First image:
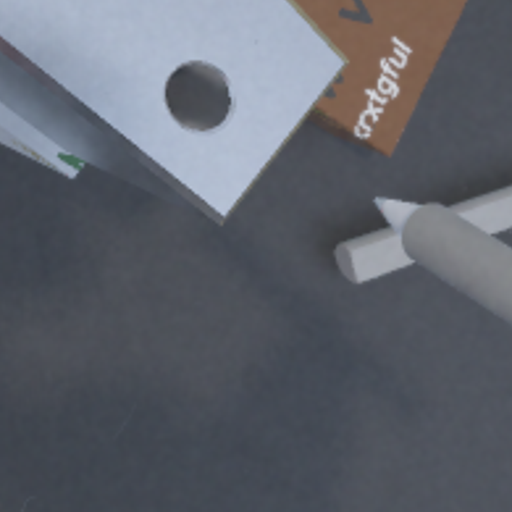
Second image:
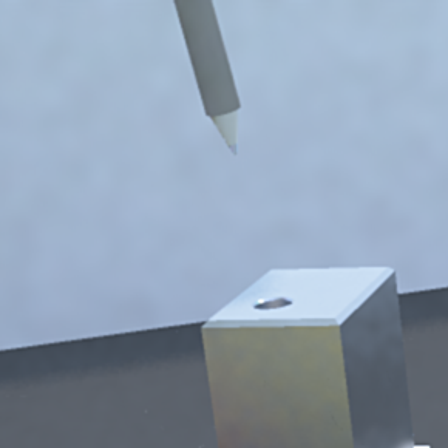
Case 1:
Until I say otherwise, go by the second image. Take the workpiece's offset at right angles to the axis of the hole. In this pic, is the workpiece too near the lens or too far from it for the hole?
Too near

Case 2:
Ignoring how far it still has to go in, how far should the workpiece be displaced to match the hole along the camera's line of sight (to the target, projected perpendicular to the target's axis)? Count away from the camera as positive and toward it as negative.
+4.4 mm

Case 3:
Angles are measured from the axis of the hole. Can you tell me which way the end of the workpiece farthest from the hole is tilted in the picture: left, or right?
Left

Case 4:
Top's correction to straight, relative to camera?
5.1° away from the camera.

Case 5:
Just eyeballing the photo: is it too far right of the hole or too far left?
It's too far left.

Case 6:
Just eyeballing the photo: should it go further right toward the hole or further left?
It should go further right.

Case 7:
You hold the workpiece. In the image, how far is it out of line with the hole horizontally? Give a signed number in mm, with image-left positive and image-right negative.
+3.8 mm
